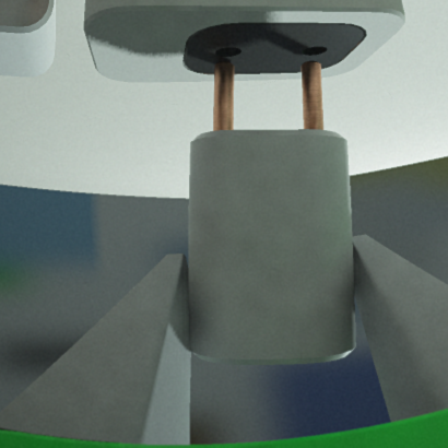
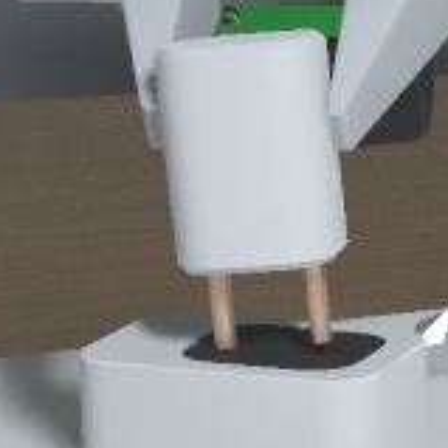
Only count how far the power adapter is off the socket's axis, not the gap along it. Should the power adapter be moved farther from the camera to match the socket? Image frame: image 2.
Yes
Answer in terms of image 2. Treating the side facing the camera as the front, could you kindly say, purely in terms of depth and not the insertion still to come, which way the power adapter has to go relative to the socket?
Toward the back
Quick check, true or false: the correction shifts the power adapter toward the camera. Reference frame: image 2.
False
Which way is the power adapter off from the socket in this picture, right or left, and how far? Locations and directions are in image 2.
Left, 2.0 mm
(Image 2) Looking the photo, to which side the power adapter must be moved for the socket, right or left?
Right
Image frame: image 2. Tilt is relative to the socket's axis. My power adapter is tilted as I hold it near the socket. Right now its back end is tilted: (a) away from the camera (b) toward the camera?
a
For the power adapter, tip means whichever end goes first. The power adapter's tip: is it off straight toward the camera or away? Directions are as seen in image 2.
Toward, by 3°.
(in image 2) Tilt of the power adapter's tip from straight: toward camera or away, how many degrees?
Toward, 3°
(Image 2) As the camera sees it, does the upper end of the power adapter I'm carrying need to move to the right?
Yes
